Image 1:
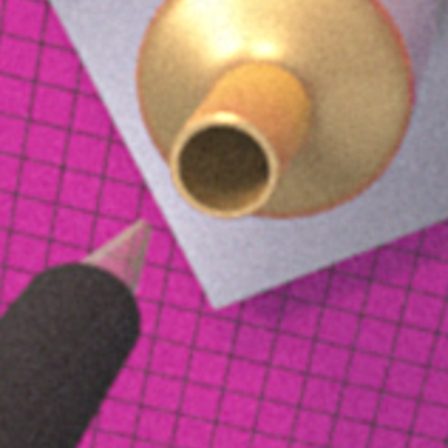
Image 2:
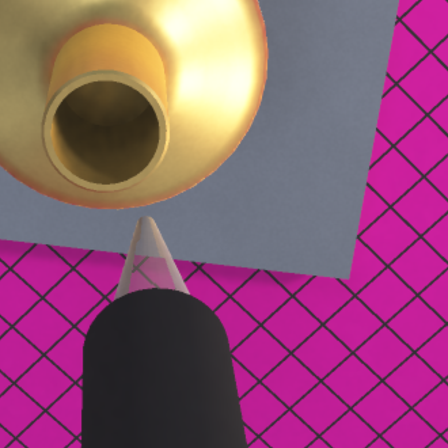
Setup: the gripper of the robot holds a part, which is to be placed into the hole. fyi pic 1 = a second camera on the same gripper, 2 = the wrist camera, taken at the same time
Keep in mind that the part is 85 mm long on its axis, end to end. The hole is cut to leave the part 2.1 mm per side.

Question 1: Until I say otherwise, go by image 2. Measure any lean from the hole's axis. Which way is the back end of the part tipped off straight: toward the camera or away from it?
The back end is tipped away from the camera.
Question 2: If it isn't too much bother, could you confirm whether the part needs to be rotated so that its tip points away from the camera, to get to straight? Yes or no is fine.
Yes
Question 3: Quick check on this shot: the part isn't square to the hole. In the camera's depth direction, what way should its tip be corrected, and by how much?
Away from the camera, 3.8°
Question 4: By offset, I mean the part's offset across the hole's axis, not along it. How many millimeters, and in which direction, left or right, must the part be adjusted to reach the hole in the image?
4.7 mm, left
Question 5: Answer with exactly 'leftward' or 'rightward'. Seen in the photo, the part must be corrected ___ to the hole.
leftward
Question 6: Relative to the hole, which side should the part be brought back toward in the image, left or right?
Left
